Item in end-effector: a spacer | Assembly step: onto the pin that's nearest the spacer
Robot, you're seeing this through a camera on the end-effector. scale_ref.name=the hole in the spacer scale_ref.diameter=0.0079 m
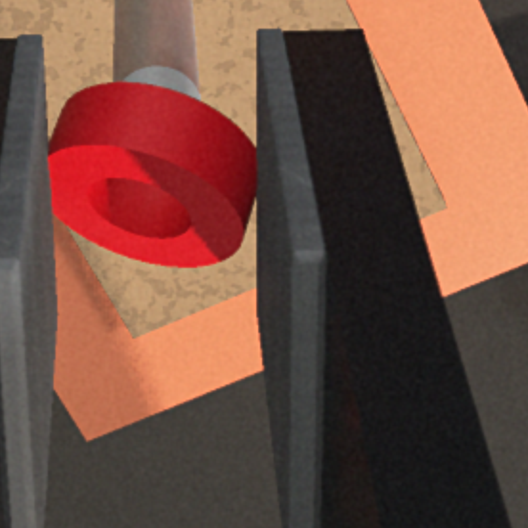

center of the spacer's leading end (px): [161, 143]
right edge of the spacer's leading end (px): [263, 168]
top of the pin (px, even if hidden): [156, 113]
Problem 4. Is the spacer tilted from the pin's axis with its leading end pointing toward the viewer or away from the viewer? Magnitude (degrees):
28° toward
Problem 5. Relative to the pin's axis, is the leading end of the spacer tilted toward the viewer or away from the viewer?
toward
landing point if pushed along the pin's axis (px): [160, 110]
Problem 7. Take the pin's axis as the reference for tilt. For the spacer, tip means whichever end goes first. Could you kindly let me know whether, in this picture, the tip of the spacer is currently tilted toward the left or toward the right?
The tip is tilted toward the right.
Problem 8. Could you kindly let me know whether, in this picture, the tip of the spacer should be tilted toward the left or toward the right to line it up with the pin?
The tip should be tilted toward the left.
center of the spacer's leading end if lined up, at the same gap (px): [158, 146]
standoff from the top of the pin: 5.4 mm
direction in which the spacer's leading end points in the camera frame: [0.30, -0.76, 0.58]
